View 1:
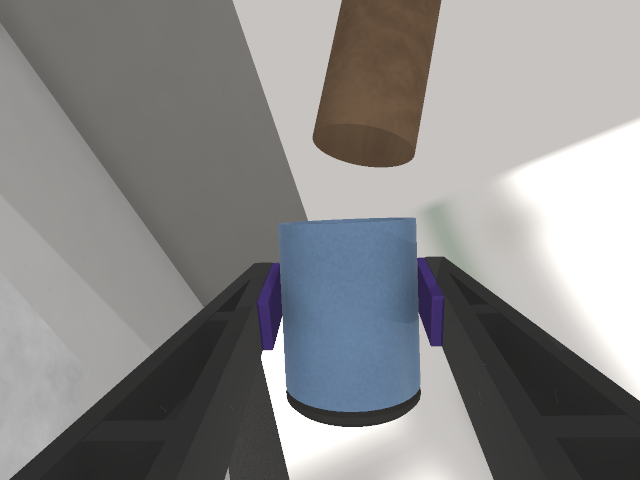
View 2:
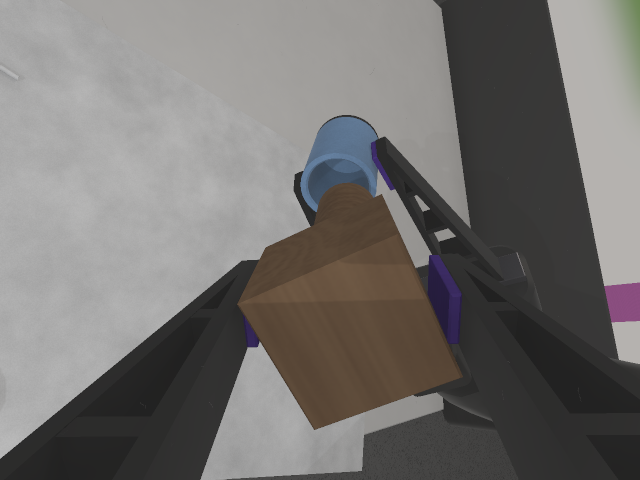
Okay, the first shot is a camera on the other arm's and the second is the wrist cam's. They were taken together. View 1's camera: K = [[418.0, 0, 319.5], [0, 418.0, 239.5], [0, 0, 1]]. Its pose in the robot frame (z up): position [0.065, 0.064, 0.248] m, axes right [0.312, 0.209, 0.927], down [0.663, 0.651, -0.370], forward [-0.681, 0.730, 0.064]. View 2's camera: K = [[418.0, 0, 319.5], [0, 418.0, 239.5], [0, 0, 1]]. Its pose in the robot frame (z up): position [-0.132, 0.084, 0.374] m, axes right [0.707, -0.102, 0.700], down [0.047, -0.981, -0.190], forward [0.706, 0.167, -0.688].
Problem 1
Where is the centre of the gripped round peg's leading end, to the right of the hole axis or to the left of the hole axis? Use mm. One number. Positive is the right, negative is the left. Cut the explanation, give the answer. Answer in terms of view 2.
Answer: 5.4

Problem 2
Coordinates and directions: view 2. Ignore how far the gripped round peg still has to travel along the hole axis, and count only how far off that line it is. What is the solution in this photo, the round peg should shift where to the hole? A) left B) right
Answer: A

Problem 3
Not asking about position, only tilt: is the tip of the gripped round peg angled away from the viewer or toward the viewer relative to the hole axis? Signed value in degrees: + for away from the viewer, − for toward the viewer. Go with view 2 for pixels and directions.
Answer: 18.9

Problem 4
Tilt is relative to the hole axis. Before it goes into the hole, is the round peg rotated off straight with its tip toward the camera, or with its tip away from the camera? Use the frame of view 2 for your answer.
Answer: It's rotated with its tip away from the camera.
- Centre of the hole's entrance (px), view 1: (346, 220)
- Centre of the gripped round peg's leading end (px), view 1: (362, 147)
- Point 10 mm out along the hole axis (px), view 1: (344, 177)
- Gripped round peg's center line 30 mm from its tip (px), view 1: (385, 29)
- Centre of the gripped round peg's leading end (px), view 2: (347, 212)
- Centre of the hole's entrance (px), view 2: (338, 188)
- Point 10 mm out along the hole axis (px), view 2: (335, 200)
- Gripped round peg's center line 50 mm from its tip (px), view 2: (348, 259)
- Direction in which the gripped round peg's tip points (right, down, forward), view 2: [0.05, -0.33, 0.94]
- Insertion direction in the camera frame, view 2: [0.14, -0.60, 0.78]
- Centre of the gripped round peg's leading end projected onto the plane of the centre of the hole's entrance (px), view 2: (350, 190)
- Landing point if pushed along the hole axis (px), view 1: (365, 220)

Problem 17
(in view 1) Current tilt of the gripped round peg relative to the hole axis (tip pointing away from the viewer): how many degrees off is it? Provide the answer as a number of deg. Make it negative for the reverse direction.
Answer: -14.4
